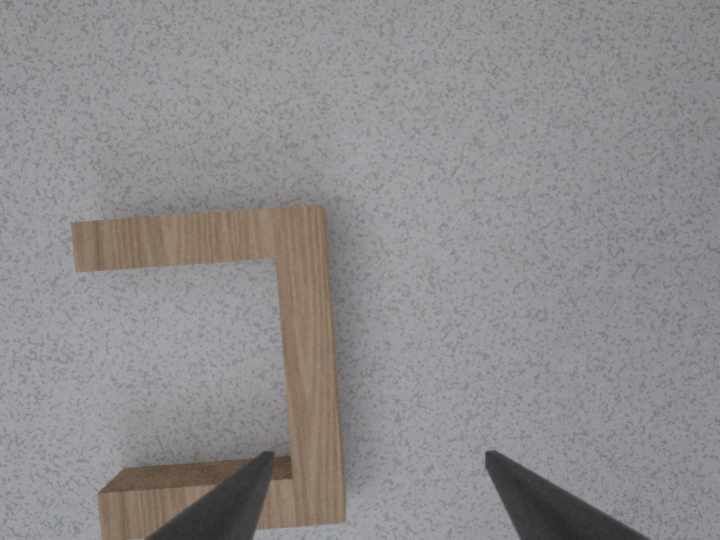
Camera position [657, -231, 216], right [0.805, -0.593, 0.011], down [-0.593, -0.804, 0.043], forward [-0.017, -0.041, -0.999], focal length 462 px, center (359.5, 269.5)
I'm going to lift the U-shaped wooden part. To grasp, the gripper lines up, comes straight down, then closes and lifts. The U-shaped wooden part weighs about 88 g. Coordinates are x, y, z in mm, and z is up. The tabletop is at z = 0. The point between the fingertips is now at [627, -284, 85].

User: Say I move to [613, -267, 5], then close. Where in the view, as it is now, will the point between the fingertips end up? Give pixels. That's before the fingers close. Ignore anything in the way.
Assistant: [323, 369]

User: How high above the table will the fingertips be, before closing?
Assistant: 5 mm

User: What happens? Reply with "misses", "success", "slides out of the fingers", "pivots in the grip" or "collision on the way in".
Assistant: success

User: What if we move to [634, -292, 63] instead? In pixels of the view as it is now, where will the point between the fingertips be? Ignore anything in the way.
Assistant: [406, 436]
